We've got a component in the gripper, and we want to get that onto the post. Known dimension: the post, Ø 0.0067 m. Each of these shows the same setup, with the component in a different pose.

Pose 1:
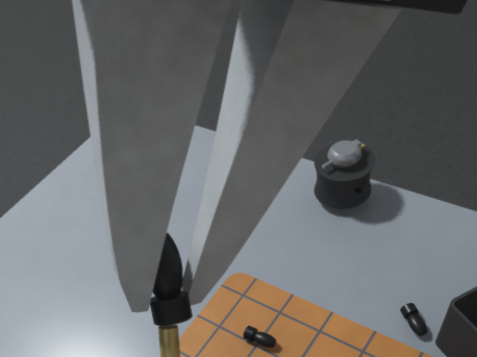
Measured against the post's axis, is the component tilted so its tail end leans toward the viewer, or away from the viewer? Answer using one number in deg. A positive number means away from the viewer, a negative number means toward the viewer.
-2.4
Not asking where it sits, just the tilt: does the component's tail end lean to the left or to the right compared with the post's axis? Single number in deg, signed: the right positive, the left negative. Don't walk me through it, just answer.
-6.9
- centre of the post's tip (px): (168, 325)

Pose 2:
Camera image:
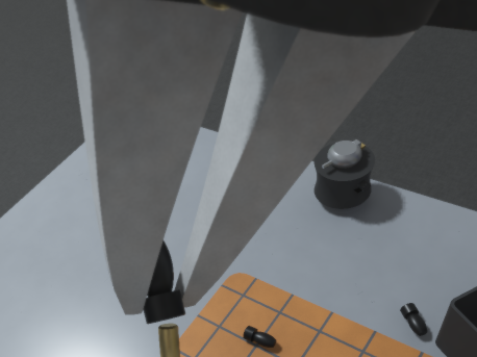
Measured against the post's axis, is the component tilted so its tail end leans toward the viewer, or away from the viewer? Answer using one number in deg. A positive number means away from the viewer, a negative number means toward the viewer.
9.5
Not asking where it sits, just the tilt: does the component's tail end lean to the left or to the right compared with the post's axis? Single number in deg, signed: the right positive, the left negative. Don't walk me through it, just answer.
-9.6
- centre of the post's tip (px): (168, 325)

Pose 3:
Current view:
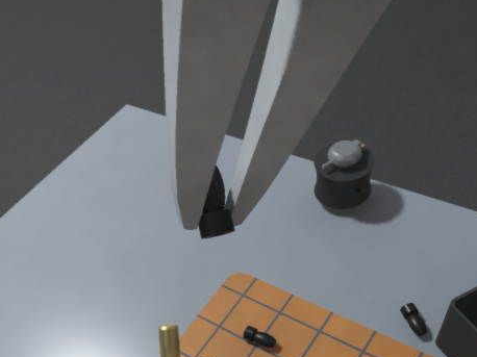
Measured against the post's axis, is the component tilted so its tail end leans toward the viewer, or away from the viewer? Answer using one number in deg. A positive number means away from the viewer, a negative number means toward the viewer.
6.2
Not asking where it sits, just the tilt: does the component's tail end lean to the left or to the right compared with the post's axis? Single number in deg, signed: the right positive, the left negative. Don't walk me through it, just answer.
-9.3
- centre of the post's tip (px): (168, 325)

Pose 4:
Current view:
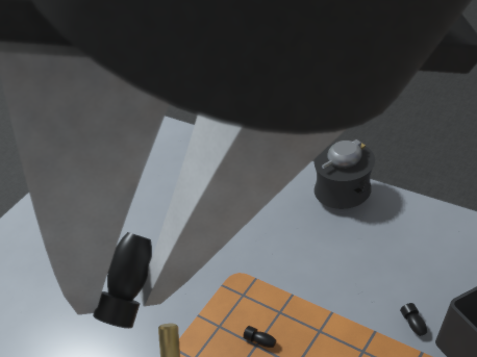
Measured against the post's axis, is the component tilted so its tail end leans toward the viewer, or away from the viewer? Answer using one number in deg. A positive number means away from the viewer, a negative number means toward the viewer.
2.5
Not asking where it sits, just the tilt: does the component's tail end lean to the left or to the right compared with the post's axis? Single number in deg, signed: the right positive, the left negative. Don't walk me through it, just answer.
21.8
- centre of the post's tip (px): (168, 325)

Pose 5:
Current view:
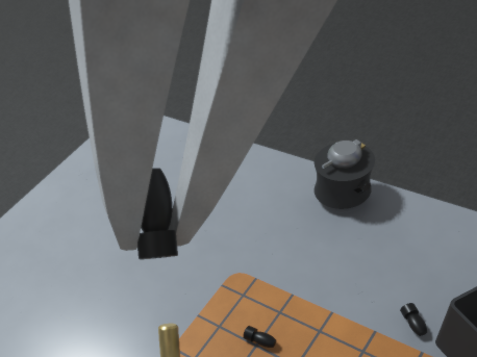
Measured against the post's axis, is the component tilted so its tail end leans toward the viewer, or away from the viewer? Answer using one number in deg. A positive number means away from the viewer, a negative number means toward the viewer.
5.4
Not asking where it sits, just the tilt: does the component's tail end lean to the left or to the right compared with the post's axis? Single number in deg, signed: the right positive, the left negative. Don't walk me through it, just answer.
-1.7
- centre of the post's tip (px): (168, 325)

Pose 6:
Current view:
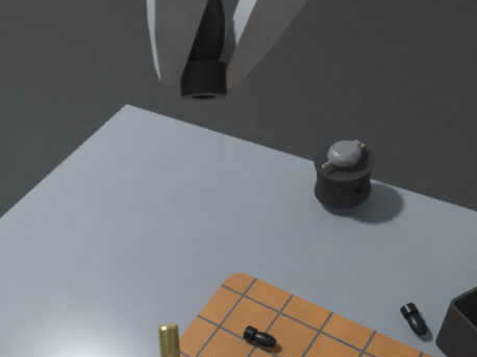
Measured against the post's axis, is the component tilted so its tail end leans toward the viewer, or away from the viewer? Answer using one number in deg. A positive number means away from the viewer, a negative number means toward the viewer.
-4.6
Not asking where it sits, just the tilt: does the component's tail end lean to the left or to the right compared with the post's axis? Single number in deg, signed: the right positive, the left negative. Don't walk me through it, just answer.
2.0
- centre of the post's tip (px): (168, 325)

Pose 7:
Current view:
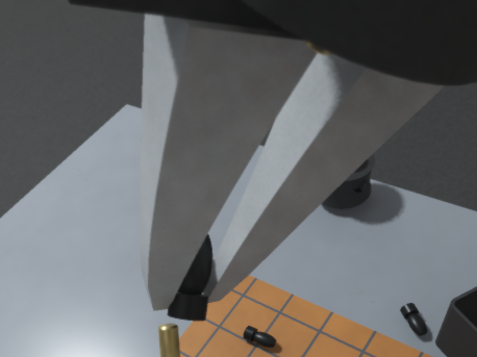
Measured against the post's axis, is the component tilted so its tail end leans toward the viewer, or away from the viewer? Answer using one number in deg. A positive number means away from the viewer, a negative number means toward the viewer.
4.1
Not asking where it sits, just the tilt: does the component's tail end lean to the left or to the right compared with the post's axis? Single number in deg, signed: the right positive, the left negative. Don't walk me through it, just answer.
11.2
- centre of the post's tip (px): (168, 325)

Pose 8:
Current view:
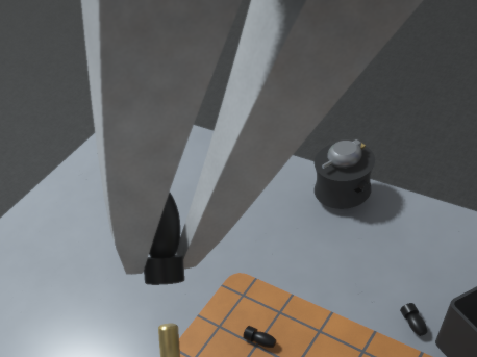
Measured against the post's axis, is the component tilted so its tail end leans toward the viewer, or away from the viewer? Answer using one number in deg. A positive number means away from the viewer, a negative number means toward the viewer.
0.0
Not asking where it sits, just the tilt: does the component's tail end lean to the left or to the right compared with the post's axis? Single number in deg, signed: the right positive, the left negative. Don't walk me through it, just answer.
0.0
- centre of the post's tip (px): (168, 325)
